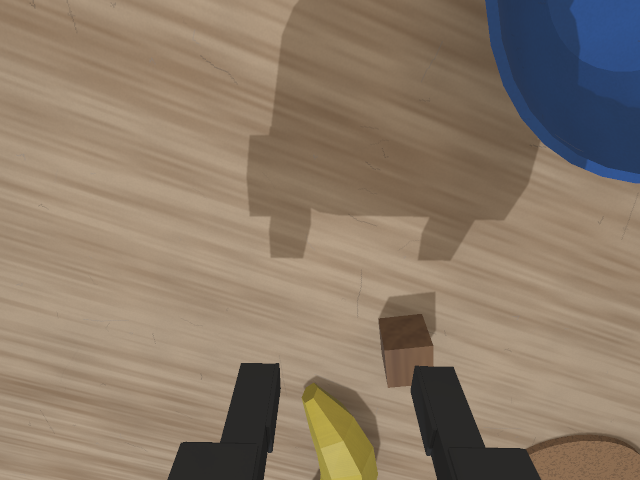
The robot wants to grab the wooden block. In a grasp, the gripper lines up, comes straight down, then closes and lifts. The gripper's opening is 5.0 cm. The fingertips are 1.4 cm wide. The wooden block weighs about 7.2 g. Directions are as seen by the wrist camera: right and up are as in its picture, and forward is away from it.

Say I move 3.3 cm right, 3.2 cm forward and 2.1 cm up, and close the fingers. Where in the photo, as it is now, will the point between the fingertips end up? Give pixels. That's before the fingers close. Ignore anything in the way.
[411, 306]

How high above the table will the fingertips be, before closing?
0.9 cm

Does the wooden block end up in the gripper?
No.

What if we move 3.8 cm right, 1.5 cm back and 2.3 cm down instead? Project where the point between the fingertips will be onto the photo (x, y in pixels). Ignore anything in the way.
[462, 462]

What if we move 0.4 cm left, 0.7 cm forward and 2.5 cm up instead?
[334, 307]
